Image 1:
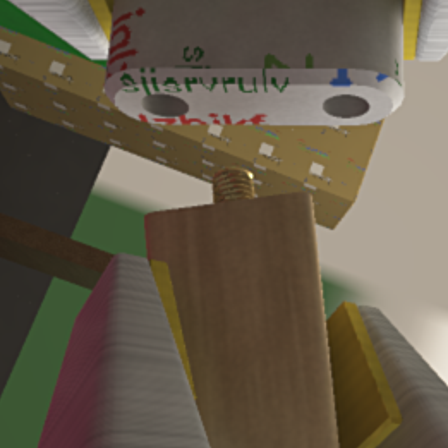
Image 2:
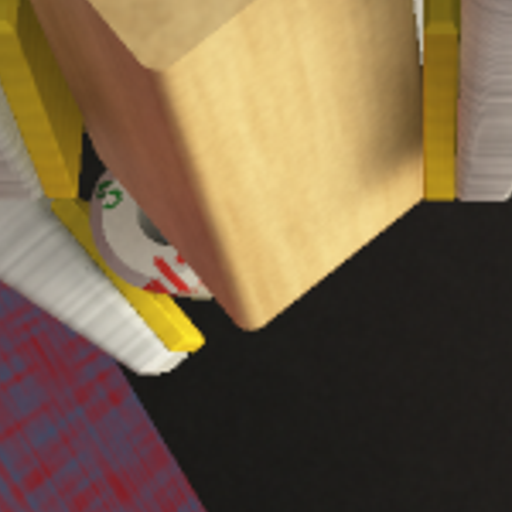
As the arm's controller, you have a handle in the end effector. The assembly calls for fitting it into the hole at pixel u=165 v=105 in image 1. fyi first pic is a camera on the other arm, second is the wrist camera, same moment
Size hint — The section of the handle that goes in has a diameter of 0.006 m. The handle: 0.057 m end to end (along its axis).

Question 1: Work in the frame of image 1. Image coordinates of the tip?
(232, 178)
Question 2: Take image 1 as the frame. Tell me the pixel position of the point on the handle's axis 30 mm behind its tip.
(251, 375)
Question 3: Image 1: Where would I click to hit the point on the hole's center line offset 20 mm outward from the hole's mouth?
(152, 243)
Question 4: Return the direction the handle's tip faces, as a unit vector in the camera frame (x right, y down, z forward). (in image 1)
[-0.15, -0.86, 0.48]
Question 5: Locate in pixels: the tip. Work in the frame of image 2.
(279, 205)
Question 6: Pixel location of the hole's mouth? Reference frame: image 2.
(170, 211)
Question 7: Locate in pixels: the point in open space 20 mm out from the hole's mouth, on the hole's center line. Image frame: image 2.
(129, 192)
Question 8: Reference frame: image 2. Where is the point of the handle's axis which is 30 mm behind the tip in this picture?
(239, 66)
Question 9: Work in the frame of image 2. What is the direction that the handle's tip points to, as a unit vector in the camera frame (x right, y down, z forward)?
[-0.01, 0.07, 1.00]
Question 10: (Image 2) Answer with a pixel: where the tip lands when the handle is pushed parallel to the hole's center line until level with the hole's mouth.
(287, 212)
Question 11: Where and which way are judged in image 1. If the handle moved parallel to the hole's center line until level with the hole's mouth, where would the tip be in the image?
(235, 130)
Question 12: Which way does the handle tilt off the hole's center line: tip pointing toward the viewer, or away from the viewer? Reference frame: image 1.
Away
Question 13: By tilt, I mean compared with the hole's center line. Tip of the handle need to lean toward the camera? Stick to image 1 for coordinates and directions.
Yes
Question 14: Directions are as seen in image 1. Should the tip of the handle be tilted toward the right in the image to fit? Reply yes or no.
yes
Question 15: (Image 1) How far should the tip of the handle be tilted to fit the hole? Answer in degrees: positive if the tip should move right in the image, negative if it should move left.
+7°
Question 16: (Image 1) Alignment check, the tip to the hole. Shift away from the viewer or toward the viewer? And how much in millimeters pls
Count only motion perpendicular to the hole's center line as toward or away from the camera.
Toward, 5.1 mm
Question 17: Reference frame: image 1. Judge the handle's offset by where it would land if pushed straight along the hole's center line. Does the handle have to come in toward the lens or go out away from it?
in
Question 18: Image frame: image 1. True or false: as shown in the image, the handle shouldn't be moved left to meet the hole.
False
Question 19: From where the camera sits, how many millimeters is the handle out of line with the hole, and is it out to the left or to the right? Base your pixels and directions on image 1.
9.9 mm, to the right
